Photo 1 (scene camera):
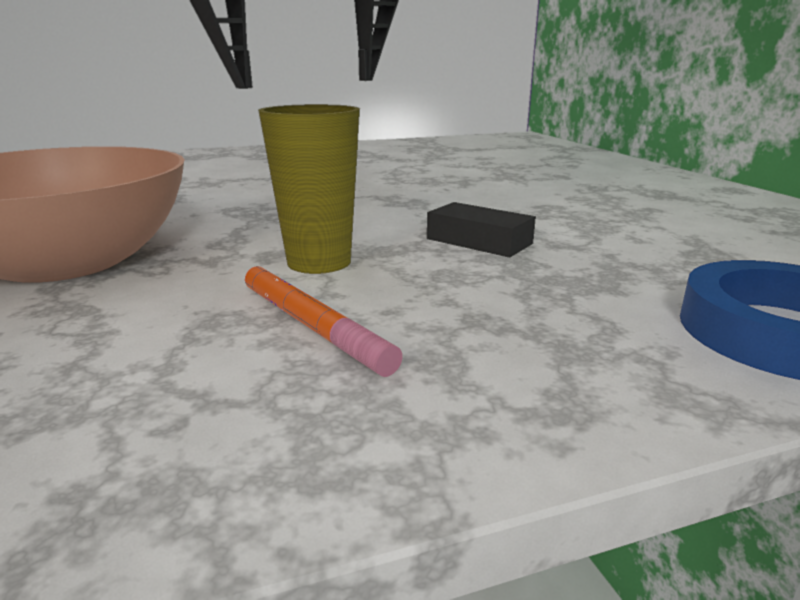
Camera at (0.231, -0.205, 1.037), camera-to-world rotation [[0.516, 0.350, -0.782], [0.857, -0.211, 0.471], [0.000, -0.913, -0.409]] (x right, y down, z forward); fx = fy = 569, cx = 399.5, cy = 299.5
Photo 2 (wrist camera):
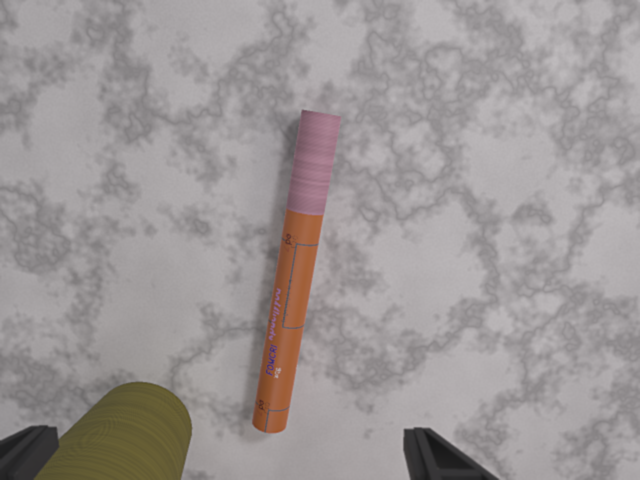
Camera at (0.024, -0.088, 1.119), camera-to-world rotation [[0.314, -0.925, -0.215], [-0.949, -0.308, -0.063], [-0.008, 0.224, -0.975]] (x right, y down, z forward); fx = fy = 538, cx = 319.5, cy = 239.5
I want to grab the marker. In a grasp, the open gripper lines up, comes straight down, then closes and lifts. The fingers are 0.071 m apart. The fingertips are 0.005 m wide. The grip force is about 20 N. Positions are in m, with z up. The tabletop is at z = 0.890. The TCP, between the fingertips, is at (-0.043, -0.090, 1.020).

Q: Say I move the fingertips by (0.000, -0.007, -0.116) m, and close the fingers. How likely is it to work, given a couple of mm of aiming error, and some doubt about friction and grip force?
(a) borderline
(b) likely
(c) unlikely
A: c

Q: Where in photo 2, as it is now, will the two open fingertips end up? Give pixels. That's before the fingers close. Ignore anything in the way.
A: (209, 281) and (379, 281)

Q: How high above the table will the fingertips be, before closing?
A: 0.014 m
